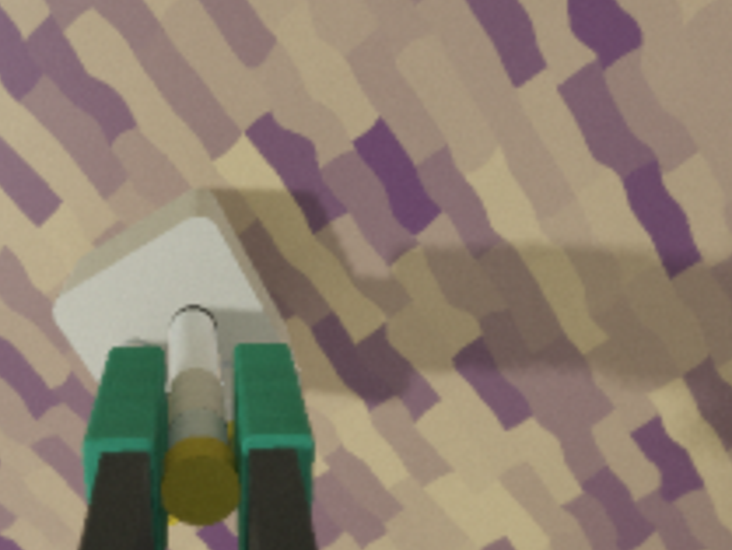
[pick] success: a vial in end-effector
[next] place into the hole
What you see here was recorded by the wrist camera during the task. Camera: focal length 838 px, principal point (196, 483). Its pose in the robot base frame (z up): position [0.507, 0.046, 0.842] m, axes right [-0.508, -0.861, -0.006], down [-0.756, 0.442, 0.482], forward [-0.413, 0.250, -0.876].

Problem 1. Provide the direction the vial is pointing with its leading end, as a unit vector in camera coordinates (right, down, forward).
[-0.02, -0.48, 0.88]
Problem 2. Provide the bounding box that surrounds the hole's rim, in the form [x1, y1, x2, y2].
[170, 305, 216, 349]
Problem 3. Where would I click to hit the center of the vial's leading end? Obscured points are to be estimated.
(192, 330)
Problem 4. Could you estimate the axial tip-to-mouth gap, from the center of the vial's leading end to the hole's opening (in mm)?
1 mm
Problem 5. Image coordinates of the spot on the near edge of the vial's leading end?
(193, 310)
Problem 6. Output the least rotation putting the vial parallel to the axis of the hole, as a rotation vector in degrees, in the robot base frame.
[-1, 1, 0]
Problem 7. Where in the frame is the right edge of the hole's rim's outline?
(217, 328)
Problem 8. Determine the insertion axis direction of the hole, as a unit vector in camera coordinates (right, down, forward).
[0.01, -0.48, 0.88]
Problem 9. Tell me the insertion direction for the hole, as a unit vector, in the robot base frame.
[0.00, 0.00, -1.00]
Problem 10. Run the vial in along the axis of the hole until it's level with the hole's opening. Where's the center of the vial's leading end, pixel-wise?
(192, 328)
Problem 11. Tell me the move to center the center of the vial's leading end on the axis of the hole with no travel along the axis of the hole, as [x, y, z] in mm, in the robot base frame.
[-0.1, -0.2, 0.0]
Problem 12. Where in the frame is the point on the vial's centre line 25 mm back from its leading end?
(194, 373)
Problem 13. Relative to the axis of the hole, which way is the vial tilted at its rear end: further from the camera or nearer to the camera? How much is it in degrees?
0°
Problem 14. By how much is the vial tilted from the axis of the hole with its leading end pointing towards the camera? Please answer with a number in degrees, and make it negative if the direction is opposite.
0
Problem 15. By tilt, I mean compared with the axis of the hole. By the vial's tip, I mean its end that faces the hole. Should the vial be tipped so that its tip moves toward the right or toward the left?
Its tip should move toward the right.
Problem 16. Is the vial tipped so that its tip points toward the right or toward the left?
Its tip points toward the left.
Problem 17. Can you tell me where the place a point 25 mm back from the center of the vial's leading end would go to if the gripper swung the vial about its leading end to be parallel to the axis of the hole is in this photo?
(191, 373)
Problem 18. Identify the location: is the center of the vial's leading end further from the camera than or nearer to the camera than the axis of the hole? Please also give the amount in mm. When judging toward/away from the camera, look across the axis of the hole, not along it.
0 mm
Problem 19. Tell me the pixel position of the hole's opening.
(193, 327)
